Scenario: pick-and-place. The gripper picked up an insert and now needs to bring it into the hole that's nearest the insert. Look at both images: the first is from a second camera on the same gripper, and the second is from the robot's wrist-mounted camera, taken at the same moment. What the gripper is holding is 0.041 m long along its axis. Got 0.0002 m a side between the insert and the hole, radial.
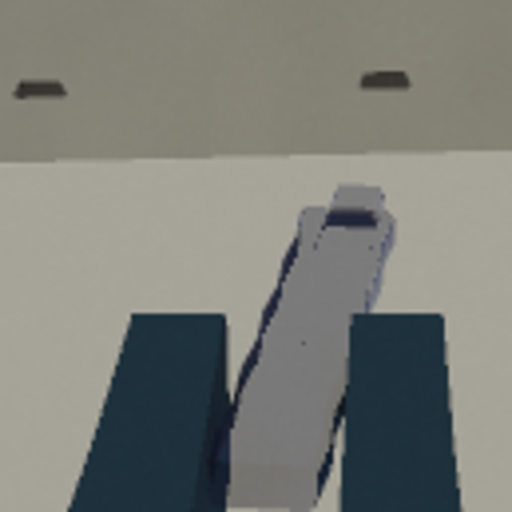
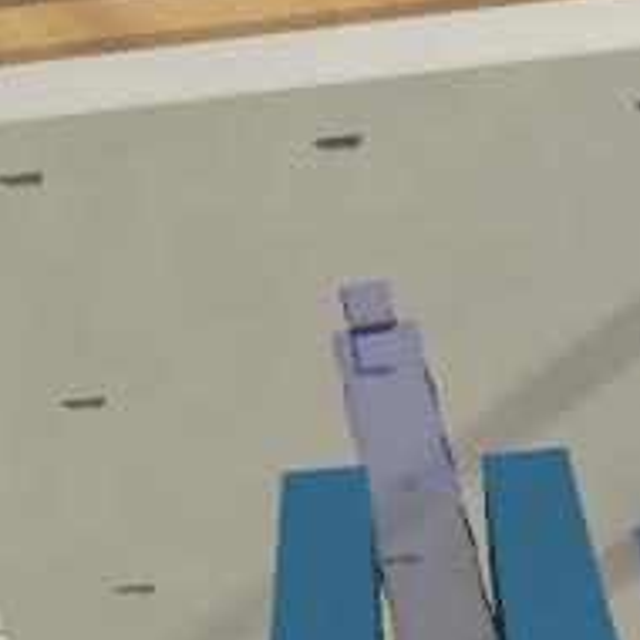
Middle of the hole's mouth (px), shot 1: [384, 80]
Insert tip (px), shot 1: [359, 191]
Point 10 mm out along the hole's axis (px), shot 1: [382, 125]
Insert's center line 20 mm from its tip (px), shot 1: [318, 314]
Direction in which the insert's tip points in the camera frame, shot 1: [0.11, -0.21, 0.97]
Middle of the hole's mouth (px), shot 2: [338, 144]
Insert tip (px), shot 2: [363, 287]
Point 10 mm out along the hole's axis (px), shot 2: [341, 211]
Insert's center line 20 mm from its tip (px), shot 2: [403, 459]
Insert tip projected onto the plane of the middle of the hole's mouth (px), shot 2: [353, 136]
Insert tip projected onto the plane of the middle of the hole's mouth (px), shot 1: [367, 88]
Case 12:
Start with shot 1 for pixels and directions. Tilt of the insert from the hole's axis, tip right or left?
Right
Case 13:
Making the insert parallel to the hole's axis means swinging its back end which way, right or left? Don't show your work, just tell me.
Right
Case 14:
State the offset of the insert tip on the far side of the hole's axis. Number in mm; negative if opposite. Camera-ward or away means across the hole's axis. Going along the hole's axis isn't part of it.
1
